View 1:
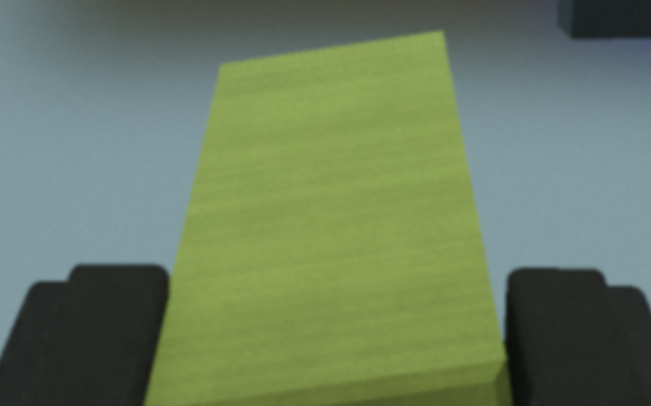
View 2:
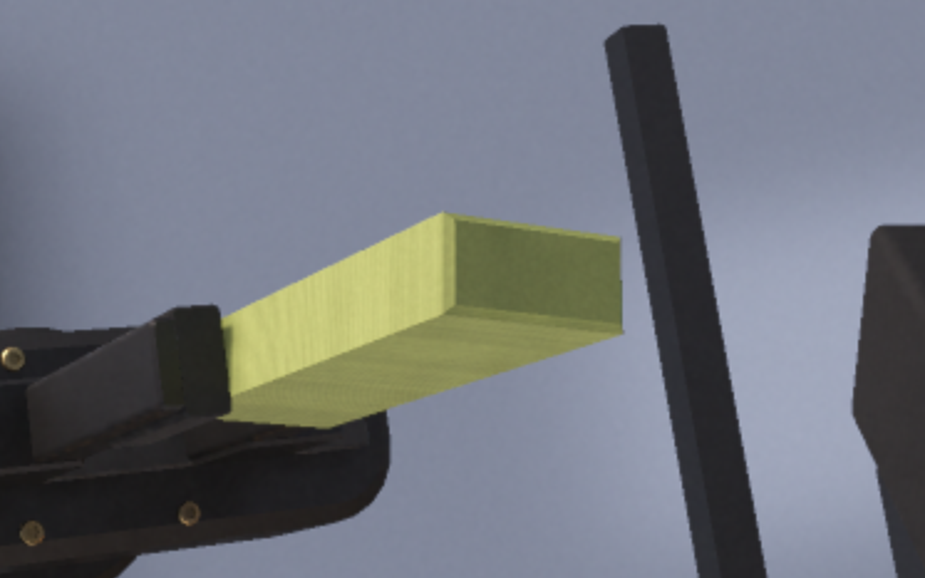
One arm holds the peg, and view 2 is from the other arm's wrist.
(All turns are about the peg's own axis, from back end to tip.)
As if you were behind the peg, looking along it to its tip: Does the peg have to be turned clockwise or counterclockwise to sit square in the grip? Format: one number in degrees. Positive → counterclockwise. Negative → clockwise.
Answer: -9.6
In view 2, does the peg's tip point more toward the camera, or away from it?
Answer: toward
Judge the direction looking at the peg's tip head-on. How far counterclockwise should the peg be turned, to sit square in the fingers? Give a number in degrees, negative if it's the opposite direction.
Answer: +9.6
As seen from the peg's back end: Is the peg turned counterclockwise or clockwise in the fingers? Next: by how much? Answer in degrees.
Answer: counterclockwise, 9.6 degrees
